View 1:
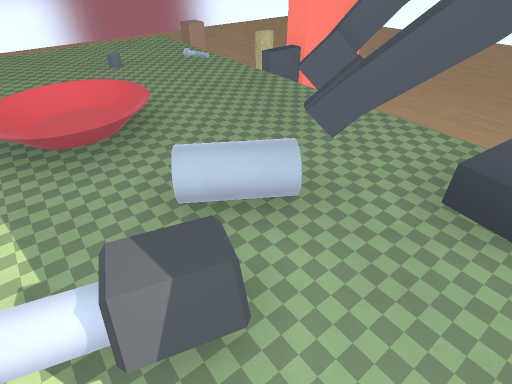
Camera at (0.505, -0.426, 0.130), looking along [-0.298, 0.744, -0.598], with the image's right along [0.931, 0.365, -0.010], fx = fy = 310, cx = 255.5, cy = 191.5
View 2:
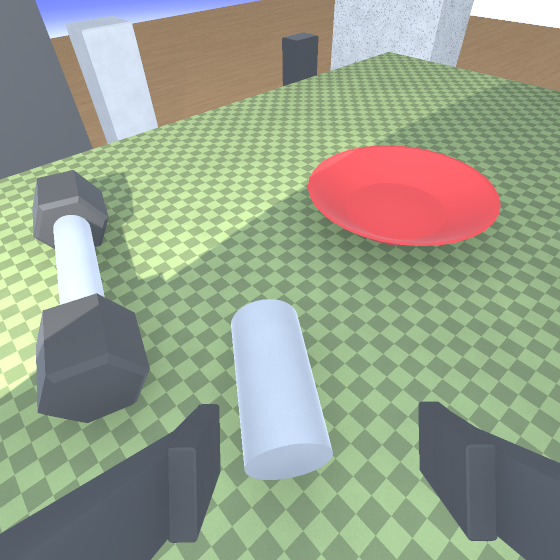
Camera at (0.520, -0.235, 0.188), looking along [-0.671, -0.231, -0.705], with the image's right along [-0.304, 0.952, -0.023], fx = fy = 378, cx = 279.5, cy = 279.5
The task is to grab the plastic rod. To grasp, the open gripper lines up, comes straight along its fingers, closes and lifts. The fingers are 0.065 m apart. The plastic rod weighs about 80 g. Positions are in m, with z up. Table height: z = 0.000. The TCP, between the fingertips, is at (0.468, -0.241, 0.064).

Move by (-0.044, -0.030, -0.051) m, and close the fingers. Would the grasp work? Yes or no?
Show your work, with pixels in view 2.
Open fingertips: (215, 381) and (340, 379)
Their height above the table: 0.013 m
Way in: clear.
The fingers overlap it by 0.046 m from their tips.
Width at the pads: 0.042 m
Once gripped, the pads press on it head-on.
Weight: about 80 g
Center of mass: (275, 382)
The pads can hold that.
Answer: Yes

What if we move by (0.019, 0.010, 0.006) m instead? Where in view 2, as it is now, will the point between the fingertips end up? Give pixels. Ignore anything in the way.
(338, 504)

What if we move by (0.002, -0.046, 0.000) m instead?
(190, 403)

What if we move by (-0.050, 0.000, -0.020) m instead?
(342, 350)

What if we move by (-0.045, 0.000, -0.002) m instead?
(344, 335)

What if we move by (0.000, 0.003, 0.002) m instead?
(328, 437)

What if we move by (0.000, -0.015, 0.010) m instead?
(275, 410)

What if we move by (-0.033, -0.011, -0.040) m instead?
(308, 399)
